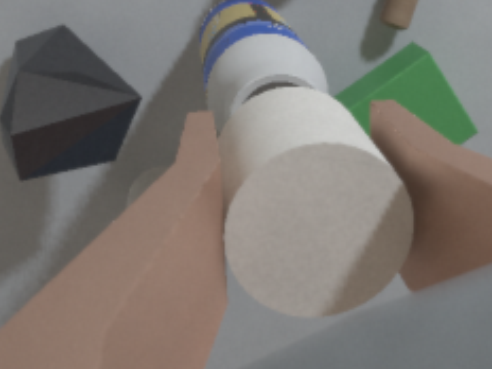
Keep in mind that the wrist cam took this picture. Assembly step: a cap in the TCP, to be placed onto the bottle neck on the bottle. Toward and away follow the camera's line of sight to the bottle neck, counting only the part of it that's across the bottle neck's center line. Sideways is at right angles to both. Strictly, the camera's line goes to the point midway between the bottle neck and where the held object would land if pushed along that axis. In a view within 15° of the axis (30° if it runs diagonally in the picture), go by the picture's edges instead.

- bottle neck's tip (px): [279, 122]
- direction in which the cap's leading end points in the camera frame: [-0.07, -0.17, 0.98]

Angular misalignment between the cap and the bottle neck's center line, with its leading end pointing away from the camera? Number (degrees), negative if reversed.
0
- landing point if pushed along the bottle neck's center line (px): [274, 123]
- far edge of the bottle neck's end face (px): [297, 164]
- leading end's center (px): [290, 159]
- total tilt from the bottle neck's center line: 0°
